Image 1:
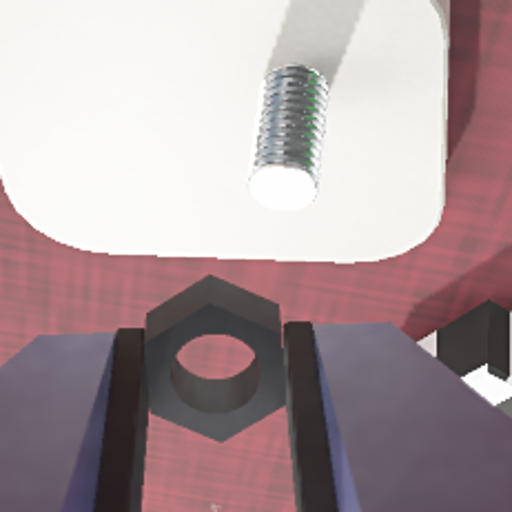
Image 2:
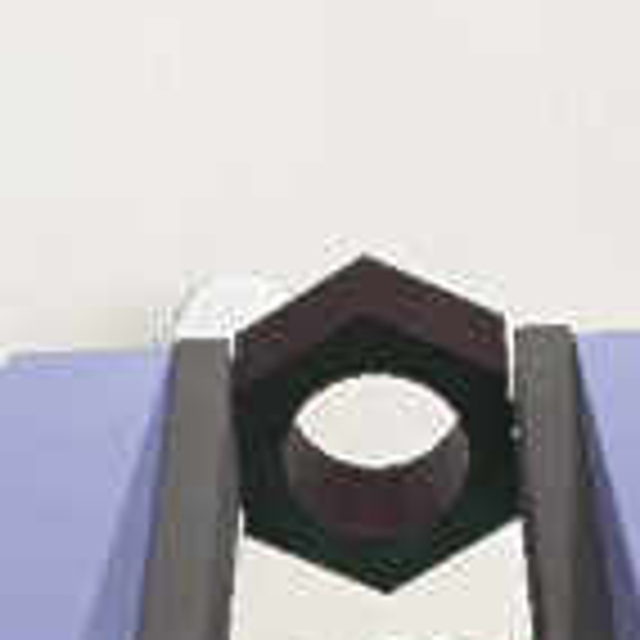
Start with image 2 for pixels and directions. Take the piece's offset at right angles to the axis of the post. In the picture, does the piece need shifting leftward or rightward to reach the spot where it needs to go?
It needs shifting leftward.
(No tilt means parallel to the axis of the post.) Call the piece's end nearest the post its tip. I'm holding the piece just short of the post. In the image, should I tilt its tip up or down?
Down
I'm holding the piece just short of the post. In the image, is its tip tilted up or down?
Up
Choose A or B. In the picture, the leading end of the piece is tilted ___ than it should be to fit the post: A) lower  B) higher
B
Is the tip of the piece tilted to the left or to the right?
The tip is tilted to the right.
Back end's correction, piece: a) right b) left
a
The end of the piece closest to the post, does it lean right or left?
It leans right.
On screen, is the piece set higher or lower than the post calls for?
lower
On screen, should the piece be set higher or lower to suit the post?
higher
